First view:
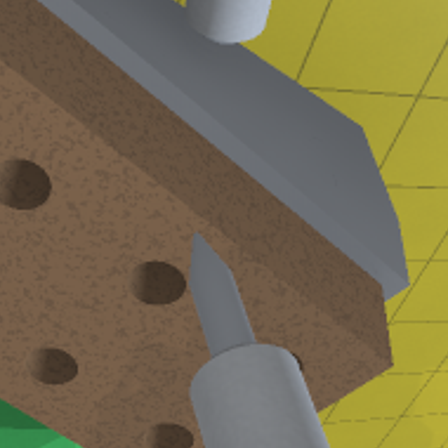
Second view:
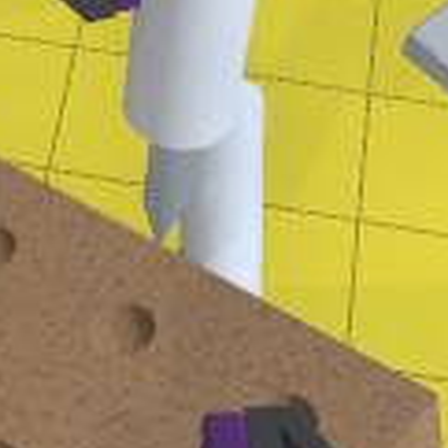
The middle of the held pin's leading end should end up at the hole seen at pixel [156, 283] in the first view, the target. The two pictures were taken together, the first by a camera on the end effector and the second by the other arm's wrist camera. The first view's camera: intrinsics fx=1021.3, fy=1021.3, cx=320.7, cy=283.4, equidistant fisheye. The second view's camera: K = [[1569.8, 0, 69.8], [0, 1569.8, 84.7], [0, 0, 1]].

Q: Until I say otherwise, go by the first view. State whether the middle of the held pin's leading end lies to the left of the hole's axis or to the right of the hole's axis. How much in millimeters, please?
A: 4.3 mm right

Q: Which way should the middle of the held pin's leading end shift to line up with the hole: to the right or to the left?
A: left

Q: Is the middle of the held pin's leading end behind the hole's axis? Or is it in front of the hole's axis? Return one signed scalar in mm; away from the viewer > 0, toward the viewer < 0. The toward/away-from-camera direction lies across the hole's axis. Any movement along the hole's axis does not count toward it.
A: -10.1

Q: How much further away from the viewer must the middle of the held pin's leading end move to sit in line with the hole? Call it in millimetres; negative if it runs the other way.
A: 10.1

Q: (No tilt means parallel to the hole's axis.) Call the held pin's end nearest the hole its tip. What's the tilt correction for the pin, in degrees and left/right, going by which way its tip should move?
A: 15° right

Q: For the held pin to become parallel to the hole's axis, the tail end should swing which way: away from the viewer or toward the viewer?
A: toward

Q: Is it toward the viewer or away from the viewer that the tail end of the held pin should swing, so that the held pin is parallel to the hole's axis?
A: toward

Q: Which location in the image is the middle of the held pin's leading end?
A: (196, 234)

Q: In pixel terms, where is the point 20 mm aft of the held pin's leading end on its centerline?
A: (238, 365)

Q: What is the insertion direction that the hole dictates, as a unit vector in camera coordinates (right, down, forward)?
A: [-0.05, -0.67, 0.74]

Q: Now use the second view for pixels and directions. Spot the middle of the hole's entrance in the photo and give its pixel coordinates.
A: (122, 329)

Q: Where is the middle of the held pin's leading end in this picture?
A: (158, 241)

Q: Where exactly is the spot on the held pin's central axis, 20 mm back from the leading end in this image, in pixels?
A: (176, 122)

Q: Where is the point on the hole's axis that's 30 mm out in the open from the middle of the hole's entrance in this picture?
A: (63, 138)

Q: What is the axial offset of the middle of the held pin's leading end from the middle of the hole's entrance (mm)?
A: 2.2

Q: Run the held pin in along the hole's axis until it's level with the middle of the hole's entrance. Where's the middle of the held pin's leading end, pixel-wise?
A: (162, 254)

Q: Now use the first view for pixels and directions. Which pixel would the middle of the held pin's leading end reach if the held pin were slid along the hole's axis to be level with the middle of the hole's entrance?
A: (196, 223)
